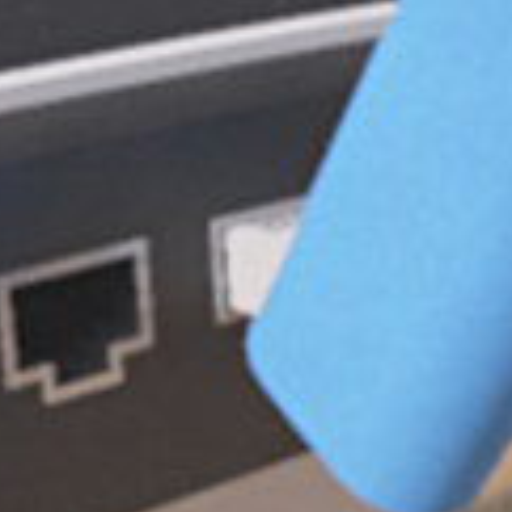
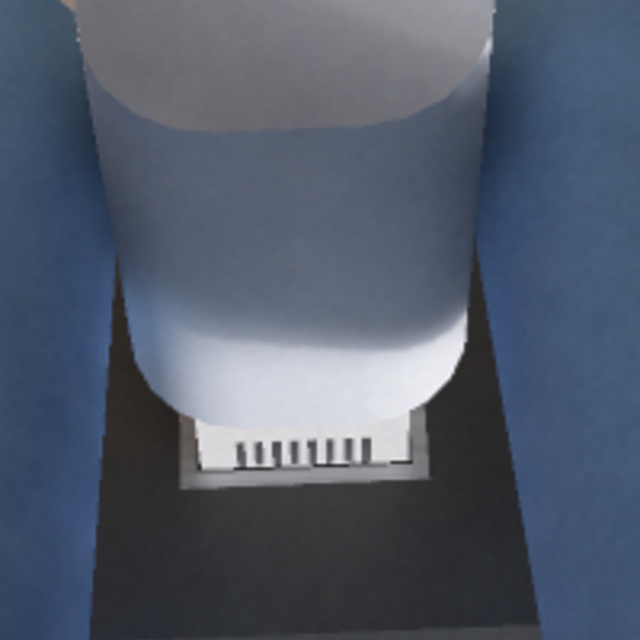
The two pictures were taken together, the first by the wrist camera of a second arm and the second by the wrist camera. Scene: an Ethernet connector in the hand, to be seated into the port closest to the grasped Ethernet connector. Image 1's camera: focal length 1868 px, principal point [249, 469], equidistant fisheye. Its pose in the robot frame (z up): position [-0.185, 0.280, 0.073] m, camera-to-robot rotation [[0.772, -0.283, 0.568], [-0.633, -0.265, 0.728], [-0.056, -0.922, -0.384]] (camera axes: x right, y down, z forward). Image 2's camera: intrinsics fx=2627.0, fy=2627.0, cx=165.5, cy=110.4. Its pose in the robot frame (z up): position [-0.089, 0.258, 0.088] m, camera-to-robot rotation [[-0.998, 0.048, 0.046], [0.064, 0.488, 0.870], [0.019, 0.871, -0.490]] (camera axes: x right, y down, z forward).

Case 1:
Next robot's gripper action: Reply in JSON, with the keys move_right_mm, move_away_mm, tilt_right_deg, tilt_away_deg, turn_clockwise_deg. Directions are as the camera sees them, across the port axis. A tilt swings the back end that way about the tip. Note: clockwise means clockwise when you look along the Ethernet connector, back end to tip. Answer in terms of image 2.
{"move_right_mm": 0.0, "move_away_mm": 0.2, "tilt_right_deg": 0, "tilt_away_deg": 0, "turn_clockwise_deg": 0}
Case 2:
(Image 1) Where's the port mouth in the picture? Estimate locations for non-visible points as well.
[279, 255]
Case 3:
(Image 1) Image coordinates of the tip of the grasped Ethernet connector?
[280, 252]
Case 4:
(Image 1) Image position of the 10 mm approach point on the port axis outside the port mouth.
[359, 277]
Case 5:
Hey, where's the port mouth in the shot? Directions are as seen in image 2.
[301, 410]
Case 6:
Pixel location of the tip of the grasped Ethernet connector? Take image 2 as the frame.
[301, 412]
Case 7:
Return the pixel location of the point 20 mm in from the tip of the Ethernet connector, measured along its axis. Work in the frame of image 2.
[295, 257]
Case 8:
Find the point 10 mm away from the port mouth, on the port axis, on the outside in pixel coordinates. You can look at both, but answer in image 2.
[298, 337]
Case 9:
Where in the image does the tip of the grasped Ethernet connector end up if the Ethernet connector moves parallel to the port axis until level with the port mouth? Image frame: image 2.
[301, 413]
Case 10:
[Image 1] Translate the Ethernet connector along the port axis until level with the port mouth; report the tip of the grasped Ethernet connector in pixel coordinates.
[279, 252]
